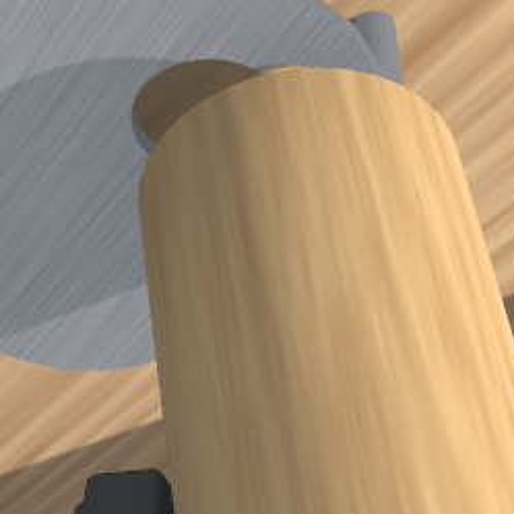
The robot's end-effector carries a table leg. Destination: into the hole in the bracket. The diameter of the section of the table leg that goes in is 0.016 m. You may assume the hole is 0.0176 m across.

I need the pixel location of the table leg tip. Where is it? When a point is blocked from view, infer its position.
(285, 119)
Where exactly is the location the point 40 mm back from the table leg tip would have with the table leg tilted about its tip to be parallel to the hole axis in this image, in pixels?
(297, 428)
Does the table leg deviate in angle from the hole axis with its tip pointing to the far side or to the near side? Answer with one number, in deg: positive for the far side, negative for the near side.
1
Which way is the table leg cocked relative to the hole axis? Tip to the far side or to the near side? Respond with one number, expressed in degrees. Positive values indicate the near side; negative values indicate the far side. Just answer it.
-1
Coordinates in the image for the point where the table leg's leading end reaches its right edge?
(351, 115)
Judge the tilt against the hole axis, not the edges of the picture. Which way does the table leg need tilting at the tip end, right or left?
Right
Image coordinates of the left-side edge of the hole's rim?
(131, 121)
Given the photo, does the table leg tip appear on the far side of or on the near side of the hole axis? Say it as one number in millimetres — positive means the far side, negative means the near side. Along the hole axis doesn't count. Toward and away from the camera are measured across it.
-1.2
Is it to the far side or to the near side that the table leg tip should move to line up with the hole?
far side
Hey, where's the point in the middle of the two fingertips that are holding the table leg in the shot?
(370, 474)
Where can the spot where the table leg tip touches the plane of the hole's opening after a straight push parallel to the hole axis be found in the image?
(285, 113)
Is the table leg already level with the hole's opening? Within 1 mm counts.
yes
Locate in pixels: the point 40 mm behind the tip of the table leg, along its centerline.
(347, 419)
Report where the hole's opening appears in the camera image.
(212, 121)
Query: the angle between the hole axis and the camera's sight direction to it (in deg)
43 degrees
